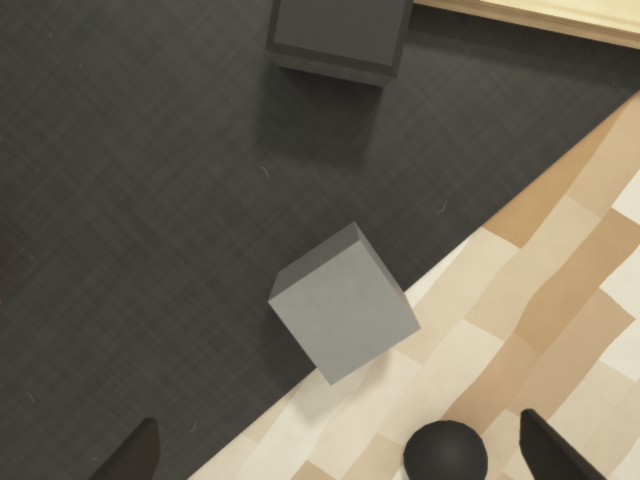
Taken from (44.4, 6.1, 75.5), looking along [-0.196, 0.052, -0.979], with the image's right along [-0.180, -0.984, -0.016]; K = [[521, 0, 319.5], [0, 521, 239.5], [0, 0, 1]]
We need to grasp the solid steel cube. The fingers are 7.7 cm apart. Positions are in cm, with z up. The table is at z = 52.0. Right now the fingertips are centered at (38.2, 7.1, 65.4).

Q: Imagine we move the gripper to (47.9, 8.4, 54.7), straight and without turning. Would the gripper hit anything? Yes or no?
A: Yes

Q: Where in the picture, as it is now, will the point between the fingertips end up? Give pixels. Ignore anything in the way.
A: (254, 51)

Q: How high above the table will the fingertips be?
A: 2.7 cm

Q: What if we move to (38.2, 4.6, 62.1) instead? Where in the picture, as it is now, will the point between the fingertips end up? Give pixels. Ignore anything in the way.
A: (422, 351)

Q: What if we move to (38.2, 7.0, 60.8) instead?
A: (337, 345)

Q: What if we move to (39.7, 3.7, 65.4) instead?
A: (485, 343)

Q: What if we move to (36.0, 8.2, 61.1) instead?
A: (311, 422)

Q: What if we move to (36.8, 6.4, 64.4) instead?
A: (375, 457)

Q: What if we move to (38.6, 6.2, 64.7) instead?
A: (369, 391)

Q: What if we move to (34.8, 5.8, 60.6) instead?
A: (392, 438)
